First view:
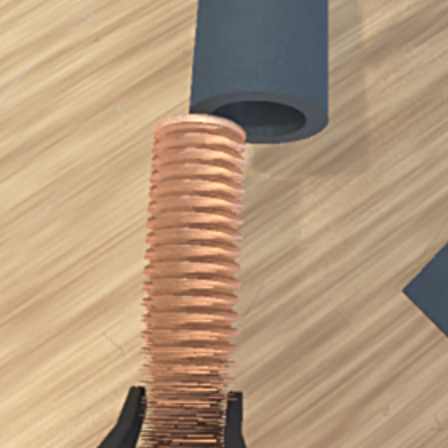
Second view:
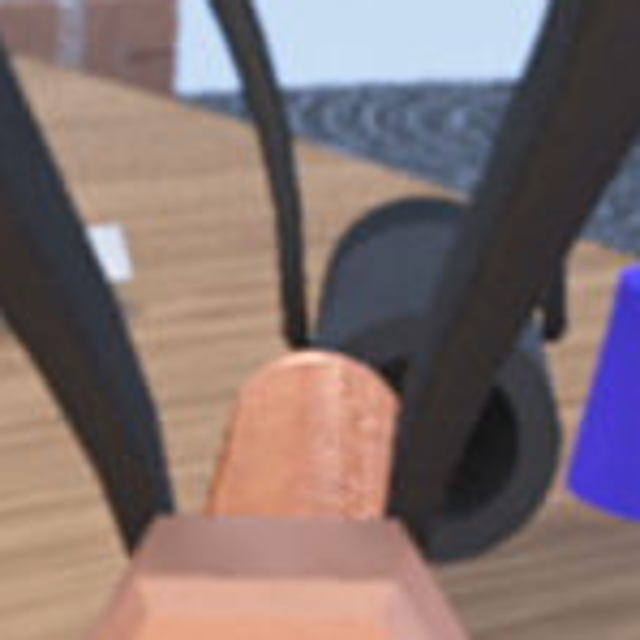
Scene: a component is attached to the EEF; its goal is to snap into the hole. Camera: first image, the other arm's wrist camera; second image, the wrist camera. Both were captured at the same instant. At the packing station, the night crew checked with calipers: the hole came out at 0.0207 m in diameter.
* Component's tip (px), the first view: (200,130)
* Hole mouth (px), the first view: (258,119)
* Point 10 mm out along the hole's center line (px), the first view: (256,164)
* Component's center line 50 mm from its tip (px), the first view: (187,373)
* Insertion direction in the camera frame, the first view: [0.01, -0.94, 0.35]
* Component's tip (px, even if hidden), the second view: (317,435)
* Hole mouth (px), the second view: (428,441)
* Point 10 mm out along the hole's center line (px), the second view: (428,469)
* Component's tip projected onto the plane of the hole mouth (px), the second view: (318,425)
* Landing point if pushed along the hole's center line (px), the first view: (201,114)
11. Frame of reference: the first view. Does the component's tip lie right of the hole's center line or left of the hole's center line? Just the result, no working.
Left
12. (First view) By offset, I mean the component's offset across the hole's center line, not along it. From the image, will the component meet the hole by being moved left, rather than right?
No
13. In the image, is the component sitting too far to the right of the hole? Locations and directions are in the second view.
No
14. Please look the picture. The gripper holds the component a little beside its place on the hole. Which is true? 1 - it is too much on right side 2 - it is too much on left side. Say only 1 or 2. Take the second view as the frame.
2
